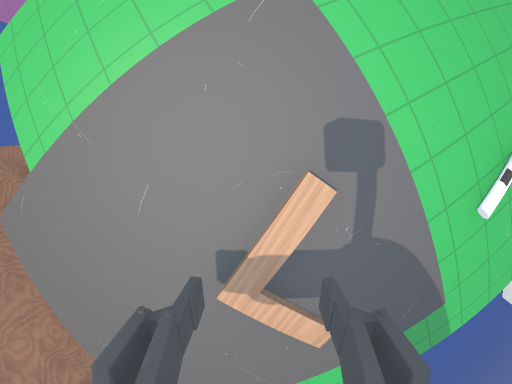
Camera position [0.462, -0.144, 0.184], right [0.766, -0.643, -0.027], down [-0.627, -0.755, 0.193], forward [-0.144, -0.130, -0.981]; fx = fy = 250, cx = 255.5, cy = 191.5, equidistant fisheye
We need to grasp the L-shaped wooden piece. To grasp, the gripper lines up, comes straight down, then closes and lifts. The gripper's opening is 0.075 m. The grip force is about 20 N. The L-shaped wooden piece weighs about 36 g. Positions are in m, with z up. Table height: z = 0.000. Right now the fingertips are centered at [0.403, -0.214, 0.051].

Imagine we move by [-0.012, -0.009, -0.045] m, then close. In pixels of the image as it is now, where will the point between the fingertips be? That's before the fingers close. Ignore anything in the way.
[257, 278]

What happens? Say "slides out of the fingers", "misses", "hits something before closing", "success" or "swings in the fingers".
success
